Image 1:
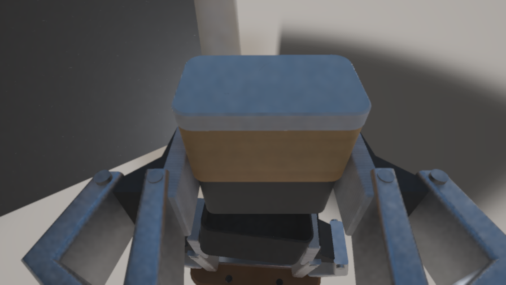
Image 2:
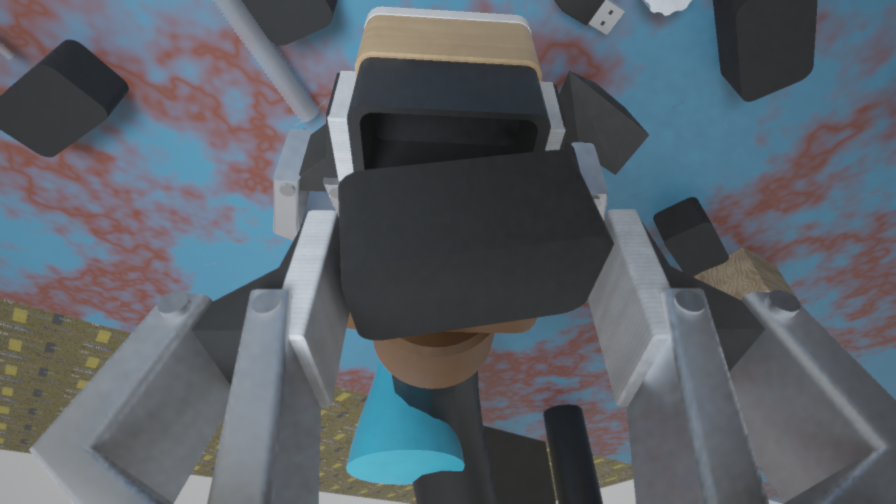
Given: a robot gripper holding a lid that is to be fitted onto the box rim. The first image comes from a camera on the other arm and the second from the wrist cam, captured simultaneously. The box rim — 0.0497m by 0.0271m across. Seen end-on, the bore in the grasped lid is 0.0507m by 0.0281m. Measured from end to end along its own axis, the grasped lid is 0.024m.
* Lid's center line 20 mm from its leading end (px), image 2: (474, 276)
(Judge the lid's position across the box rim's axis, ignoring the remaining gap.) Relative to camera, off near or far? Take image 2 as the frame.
Far
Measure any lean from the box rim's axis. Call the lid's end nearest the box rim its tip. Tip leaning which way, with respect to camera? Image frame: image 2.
Toward the camera.
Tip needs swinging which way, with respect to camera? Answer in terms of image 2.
Away from the camera.
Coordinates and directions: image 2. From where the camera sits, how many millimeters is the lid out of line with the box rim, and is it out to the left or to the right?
2.4 mm, to the right
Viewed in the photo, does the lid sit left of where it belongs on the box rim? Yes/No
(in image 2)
No
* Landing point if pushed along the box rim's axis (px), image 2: (456, 162)
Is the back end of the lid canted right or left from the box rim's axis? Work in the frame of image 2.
Right
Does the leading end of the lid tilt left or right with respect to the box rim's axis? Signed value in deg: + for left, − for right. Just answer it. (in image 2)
9
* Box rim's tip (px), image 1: (264, 185)
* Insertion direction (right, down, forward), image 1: [-0.01, -0.67, -0.74]
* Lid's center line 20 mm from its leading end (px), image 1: (252, 228)
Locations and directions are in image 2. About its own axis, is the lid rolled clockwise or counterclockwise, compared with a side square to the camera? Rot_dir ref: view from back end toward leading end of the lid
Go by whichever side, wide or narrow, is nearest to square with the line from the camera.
Clockwise
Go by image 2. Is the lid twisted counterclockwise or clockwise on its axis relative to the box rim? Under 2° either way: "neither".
Counterclockwise
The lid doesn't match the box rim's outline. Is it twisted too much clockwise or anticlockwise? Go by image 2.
anticlockwise
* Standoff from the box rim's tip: 16.8 mm
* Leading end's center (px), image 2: (457, 206)
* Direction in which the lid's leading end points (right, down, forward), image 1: [0.16, -0.72, -0.67]
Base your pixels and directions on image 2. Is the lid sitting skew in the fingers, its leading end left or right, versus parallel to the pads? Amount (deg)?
Left, 10°
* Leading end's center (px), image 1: (259, 207)
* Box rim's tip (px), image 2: (447, 156)
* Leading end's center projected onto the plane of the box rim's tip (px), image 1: (259, 189)
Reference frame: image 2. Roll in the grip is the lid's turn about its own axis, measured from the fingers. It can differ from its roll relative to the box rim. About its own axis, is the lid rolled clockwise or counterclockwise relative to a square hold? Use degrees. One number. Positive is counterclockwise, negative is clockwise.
-1
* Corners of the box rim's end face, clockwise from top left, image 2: (344, 104), (554, 115), (532, 199), (355, 192)
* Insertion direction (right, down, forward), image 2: [-0.01, -0.76, 0.65]
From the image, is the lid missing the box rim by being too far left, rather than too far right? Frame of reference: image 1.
Yes
